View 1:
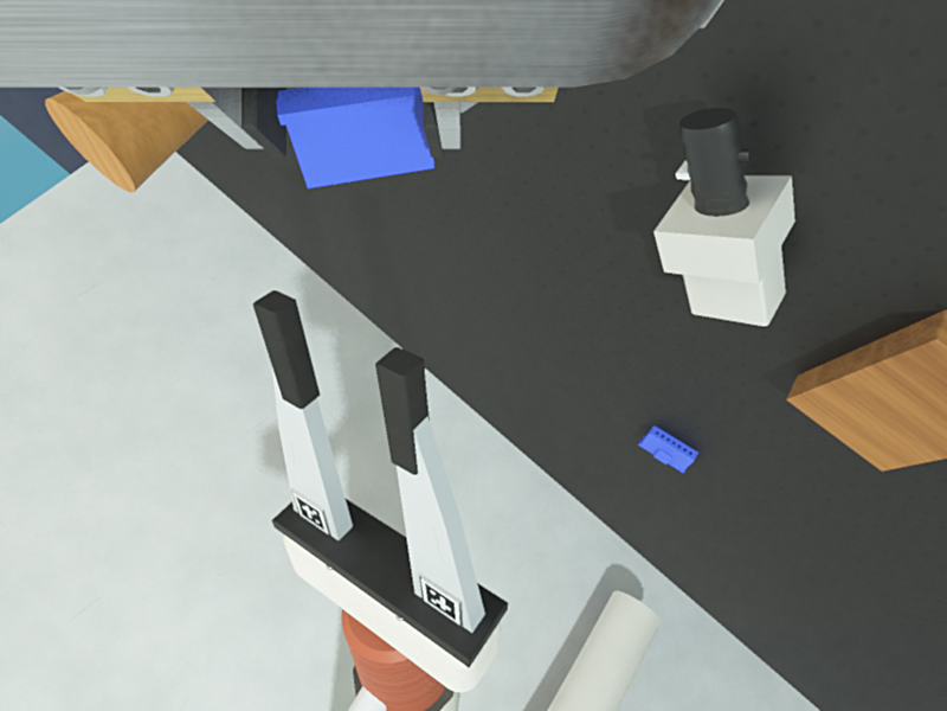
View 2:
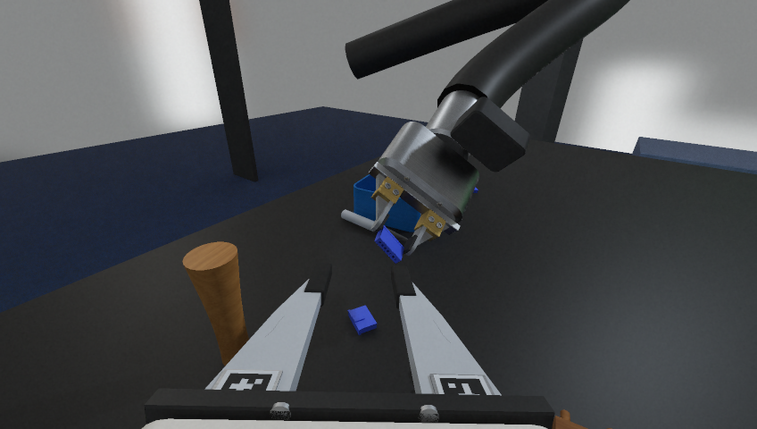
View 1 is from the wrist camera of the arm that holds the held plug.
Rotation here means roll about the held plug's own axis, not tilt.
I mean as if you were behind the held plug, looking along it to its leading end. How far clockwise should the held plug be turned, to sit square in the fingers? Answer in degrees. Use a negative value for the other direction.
13
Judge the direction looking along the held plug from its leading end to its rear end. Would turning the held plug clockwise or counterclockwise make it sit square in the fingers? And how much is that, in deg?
13 degrees counterclockwise
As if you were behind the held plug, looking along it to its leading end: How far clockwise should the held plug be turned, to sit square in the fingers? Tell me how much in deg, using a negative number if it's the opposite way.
13
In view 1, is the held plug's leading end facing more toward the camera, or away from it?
away
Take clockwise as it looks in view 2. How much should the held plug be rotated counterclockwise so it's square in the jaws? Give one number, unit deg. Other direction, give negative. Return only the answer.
13
